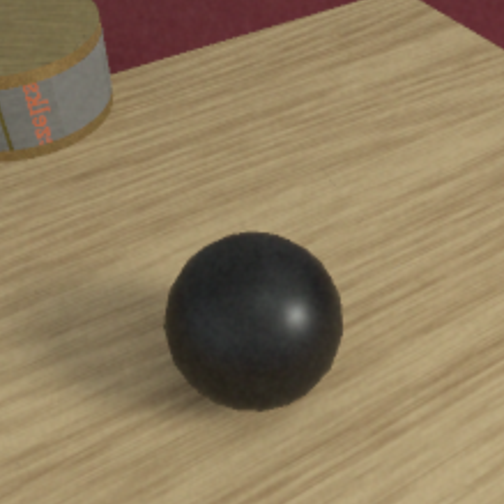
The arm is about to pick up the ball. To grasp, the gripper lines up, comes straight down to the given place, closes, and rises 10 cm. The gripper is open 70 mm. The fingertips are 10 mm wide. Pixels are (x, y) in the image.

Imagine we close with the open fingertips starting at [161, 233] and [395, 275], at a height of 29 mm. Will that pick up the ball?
No.
